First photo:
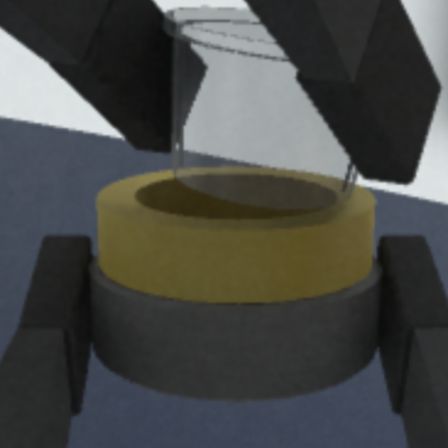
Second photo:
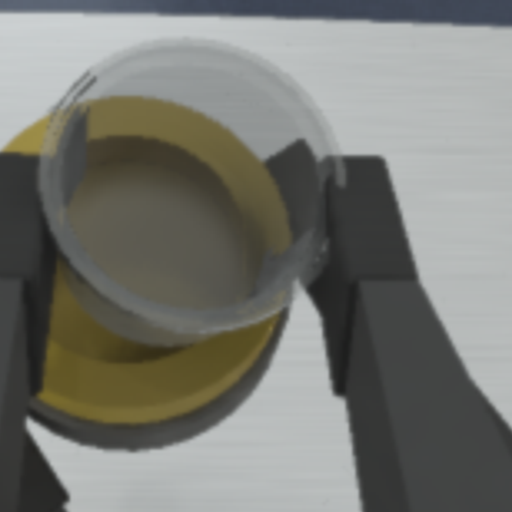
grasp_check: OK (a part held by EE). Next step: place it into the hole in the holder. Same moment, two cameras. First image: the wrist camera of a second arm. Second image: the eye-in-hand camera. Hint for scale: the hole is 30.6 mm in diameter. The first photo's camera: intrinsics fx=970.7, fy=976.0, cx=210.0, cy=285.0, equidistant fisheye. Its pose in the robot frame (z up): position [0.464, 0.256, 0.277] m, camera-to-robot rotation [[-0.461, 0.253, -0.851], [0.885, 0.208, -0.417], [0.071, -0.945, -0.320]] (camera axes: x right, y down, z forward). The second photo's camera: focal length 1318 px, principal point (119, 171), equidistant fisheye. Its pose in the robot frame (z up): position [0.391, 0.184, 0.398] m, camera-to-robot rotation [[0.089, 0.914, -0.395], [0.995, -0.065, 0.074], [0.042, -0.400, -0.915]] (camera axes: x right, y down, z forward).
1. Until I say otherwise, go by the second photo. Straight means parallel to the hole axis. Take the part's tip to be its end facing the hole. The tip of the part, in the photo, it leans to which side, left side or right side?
left

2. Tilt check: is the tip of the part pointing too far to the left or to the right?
left

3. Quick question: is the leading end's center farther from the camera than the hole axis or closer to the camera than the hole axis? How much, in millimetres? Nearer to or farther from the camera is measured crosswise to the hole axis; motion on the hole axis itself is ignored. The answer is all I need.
0 mm
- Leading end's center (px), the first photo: (262, 177)
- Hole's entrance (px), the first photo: (236, 194)
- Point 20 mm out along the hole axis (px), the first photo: (236, 60)
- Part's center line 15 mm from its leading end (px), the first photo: (276, 78)
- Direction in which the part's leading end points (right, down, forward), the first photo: [-0.11, 0.91, 0.40]
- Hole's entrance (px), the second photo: (125, 246)
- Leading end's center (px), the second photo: (163, 240)
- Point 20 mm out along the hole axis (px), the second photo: (122, 189)
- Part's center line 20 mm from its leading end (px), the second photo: (192, 184)
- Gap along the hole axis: 3 mm
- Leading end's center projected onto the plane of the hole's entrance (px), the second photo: (163, 248)
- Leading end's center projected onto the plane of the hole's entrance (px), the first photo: (262, 198)

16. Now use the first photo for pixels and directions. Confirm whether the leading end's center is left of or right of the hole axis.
Right

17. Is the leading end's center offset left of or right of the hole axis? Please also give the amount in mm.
Right, 4 mm

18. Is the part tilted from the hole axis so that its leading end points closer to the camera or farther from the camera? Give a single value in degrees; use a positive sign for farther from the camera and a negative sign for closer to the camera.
4.8

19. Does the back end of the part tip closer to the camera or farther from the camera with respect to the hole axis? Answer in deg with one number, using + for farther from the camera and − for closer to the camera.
-4.8
